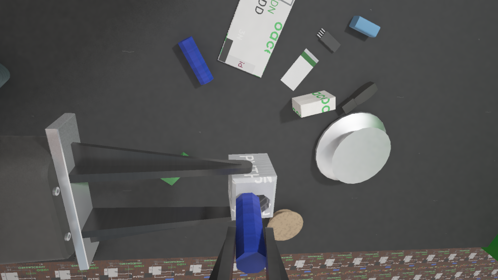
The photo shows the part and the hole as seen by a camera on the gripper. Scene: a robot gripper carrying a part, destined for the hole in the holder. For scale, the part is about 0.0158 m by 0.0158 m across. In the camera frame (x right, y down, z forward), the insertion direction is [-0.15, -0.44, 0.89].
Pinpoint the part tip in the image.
x=247, y=202
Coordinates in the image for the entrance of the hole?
x=258, y=204
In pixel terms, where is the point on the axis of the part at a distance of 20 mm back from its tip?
x=249, y=223
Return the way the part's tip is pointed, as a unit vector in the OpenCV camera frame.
[-0.04, -0.44, 0.90]
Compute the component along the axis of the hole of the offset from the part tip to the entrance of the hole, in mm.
2.1
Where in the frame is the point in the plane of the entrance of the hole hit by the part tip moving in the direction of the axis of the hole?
x=247, y=200
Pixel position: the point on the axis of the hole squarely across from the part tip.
x=258, y=206
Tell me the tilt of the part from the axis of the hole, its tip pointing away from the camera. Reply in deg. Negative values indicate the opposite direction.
1
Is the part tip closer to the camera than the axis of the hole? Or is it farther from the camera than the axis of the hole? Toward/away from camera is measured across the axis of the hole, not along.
Closer
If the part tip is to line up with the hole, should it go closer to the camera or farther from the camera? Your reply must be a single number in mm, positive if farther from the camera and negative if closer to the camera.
6.3
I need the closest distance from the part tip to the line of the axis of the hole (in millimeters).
9.2
